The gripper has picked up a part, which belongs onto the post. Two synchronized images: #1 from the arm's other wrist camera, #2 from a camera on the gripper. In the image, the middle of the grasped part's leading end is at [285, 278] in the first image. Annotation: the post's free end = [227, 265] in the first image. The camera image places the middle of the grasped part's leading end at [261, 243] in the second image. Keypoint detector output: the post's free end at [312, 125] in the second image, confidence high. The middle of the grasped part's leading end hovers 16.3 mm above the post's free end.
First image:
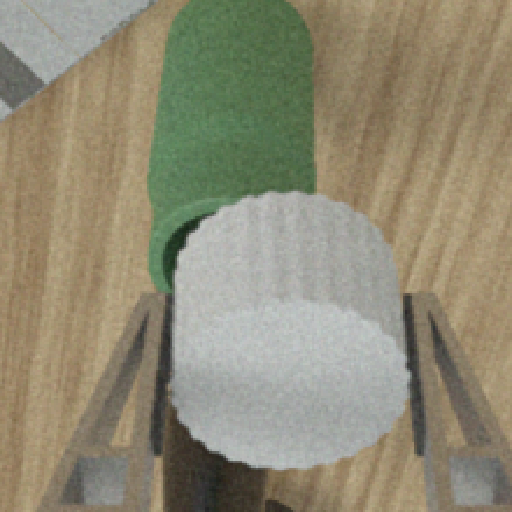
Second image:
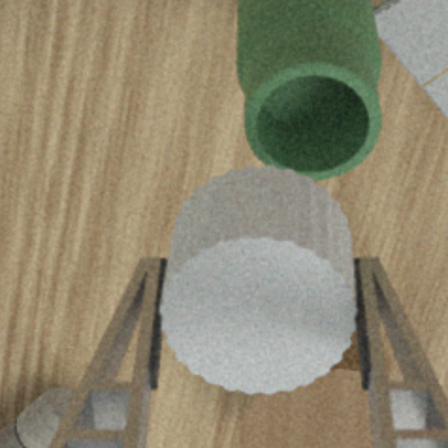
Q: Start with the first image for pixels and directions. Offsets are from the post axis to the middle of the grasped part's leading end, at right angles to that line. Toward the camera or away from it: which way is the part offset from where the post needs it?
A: Toward

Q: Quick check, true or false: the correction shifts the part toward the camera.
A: False

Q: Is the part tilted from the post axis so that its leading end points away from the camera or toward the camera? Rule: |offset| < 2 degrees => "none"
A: Toward

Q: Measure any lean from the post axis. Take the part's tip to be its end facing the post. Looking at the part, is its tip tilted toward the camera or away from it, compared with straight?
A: toward

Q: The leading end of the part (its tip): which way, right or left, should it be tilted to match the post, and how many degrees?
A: Right, 2°

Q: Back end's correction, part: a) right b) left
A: b
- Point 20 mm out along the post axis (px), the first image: [221, 364]
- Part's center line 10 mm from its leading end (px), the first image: [288, 336]
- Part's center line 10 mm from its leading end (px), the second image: [259, 282]
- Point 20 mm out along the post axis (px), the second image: [318, 201]
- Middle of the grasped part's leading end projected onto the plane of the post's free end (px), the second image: [261, 180]
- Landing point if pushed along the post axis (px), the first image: [286, 201]

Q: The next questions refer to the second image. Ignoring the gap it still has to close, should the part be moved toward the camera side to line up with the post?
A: Yes
